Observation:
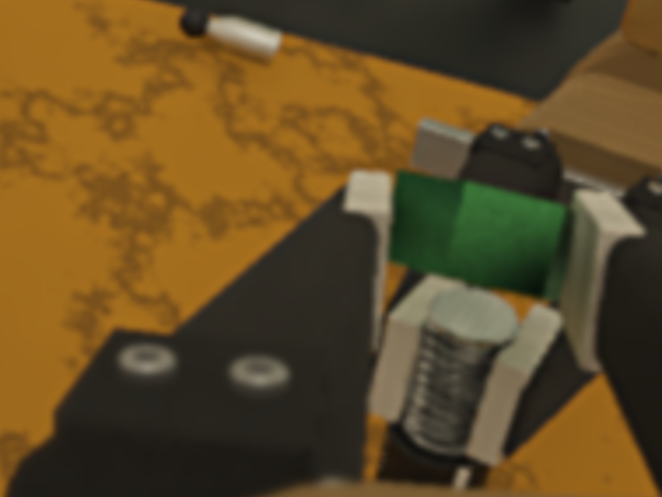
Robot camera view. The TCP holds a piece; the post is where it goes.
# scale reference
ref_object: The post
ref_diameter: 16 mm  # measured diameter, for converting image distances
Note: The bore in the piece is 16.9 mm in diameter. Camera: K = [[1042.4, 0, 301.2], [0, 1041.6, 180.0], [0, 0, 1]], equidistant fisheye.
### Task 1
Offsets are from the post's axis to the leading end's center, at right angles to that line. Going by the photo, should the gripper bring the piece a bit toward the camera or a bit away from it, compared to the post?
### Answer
A bit away from the camera, 12 mm.

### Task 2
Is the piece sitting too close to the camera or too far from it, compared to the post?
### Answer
Too close

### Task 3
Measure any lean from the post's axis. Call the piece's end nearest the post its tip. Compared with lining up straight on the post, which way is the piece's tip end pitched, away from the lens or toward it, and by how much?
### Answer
Toward the lens, 30°

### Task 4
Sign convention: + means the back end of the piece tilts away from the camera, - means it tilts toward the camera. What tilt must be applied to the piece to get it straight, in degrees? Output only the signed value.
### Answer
-30

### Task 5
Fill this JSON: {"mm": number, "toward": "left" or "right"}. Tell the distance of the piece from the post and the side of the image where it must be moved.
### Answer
{"mm": 2, "toward": "right"}

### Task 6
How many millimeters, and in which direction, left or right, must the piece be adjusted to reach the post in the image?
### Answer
2 mm, right

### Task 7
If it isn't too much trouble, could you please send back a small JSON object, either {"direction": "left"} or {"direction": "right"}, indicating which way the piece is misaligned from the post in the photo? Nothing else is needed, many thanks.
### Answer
{"direction": "left"}
